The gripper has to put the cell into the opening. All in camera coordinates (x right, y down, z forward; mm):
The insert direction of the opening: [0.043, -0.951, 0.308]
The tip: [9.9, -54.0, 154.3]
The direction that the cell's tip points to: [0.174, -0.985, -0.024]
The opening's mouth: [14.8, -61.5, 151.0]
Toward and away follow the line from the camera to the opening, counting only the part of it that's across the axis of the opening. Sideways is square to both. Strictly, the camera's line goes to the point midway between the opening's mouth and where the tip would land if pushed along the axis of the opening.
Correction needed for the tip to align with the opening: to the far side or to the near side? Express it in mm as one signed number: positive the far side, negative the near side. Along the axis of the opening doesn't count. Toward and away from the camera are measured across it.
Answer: -5.1
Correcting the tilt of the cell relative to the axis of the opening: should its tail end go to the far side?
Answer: no
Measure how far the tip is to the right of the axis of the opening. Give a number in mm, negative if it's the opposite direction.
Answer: -5.0
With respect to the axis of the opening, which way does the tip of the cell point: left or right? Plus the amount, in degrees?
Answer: right, 9 degrees
